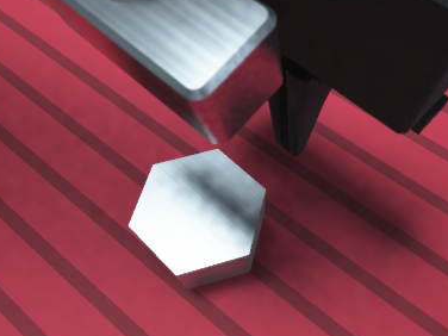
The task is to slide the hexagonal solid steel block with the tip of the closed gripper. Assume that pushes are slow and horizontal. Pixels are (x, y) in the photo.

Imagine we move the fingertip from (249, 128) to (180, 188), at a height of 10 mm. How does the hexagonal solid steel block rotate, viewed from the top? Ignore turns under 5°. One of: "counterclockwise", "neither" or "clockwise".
counterclockwise
